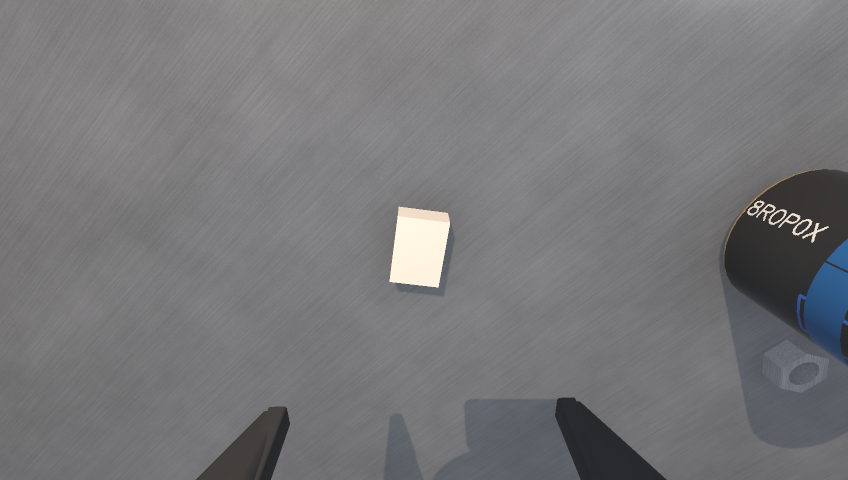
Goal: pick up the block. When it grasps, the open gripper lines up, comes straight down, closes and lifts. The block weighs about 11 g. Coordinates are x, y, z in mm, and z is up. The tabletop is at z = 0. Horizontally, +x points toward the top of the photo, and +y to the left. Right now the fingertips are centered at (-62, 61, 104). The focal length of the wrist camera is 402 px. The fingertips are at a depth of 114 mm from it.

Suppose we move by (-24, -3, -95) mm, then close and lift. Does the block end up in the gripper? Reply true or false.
false

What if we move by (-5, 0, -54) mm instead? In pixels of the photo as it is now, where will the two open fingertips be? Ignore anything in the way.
(328, 320) and (511, 315)

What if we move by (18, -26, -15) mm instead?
(380, 329) and (631, 322)
